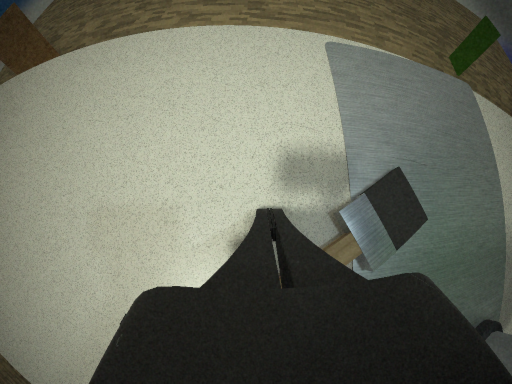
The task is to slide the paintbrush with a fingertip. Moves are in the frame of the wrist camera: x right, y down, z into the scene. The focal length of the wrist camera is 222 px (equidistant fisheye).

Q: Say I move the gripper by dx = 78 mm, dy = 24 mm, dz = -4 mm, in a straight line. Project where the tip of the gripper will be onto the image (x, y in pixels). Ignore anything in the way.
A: (370, 242)

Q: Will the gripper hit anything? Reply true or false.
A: true
